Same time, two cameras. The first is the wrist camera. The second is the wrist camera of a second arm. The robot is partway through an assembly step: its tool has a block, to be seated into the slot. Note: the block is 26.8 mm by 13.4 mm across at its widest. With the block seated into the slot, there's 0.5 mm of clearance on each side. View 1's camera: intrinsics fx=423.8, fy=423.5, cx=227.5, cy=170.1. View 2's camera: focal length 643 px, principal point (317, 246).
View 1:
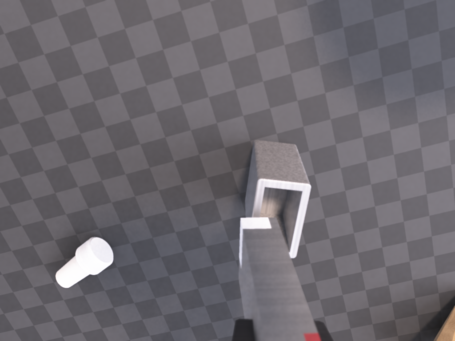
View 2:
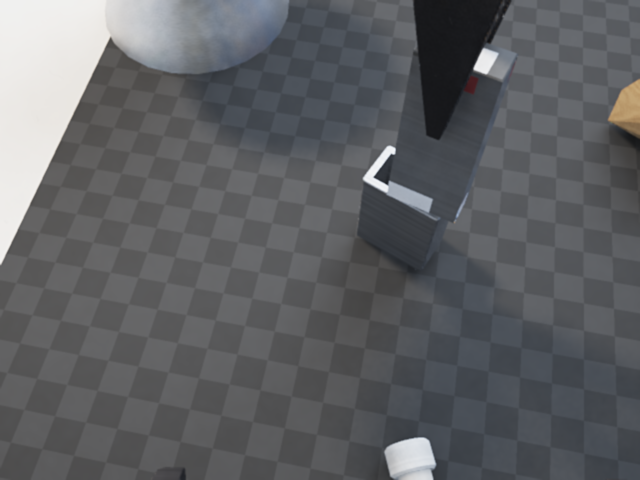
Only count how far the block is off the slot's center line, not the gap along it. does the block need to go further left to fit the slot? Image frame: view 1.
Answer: no
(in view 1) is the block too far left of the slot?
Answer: yes
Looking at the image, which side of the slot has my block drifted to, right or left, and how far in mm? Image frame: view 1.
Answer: Left, 9.3 mm
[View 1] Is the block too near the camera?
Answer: No
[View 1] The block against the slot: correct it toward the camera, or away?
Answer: toward the camera
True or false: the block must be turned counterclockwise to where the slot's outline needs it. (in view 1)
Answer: False
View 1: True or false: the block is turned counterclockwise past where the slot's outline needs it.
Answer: True
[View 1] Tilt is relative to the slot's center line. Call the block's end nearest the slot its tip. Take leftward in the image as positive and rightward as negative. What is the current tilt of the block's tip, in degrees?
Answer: 5°
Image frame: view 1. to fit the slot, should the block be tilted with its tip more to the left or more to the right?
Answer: right
